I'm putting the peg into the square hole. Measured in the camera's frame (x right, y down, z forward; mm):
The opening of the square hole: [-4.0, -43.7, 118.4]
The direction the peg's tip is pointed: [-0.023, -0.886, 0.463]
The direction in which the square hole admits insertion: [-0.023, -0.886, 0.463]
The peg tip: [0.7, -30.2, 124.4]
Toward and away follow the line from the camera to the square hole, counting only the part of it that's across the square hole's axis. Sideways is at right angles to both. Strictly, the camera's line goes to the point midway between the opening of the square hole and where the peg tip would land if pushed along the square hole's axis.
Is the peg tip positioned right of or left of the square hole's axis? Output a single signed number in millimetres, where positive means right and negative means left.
+4.4

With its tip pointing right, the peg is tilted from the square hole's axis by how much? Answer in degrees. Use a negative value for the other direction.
0

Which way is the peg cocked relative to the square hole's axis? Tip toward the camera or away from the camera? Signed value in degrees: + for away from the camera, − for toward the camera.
0

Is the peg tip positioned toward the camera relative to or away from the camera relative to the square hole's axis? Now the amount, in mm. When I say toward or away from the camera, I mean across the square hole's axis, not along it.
Away, 11.5 mm
